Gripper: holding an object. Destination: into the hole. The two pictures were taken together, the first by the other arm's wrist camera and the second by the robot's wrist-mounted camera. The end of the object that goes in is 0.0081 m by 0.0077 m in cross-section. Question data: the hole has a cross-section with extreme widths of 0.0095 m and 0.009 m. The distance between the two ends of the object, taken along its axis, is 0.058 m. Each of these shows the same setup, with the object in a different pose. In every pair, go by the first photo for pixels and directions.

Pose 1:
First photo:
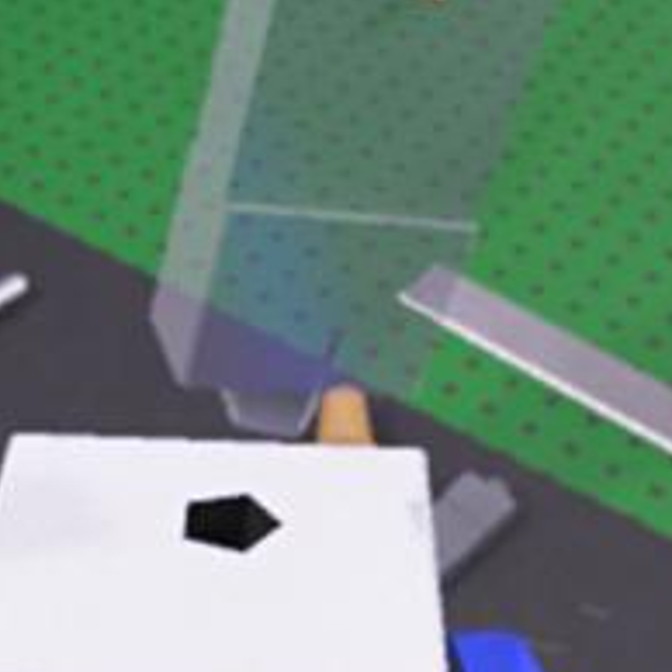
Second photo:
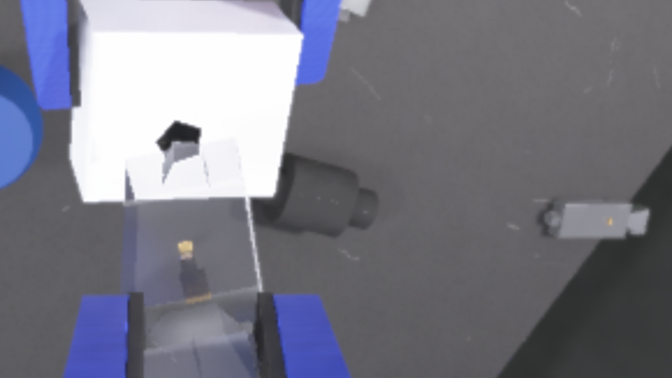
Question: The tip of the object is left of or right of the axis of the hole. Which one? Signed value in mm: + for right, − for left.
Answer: 2.8
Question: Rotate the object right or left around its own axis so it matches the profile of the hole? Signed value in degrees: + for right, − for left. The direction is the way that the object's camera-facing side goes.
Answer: -18
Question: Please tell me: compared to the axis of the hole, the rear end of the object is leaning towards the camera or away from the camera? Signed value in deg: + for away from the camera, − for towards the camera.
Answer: -1
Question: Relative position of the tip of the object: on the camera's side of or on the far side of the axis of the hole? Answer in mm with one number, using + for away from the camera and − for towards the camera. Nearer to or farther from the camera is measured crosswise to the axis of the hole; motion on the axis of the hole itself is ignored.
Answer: -4.2
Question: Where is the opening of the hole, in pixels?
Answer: (229, 521)

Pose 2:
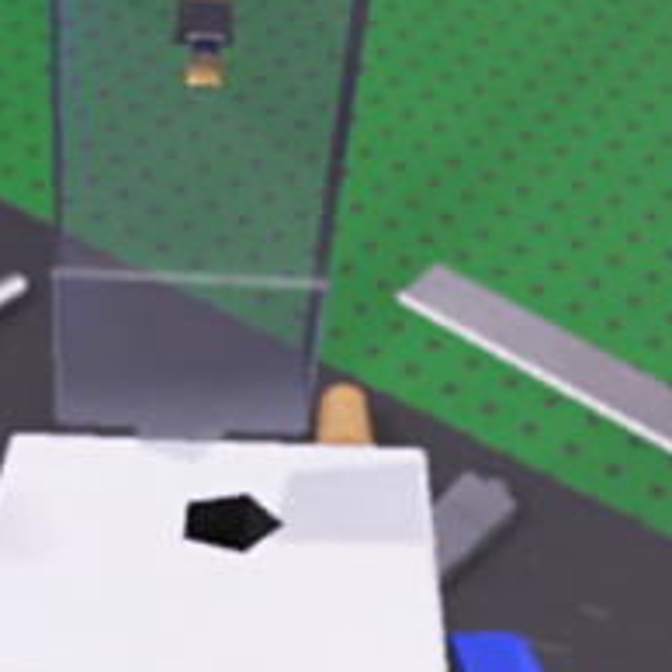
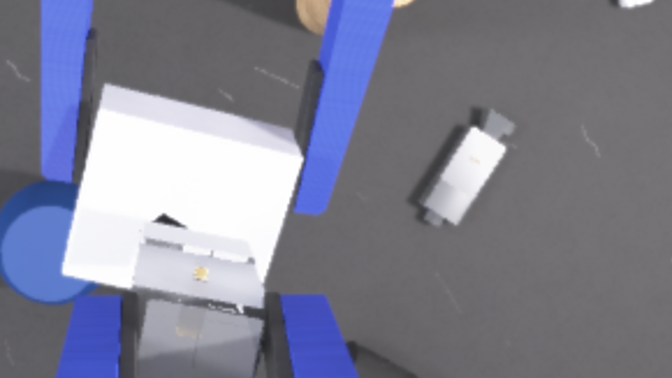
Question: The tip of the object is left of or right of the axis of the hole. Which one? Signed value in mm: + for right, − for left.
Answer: -4.3
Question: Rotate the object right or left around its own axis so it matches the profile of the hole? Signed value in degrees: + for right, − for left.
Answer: -3
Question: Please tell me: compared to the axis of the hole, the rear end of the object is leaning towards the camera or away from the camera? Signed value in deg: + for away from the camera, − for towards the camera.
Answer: -12
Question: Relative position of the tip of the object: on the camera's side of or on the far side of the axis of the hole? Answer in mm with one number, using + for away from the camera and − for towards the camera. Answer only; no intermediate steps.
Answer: -2.6
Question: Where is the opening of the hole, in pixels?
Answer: (229, 521)
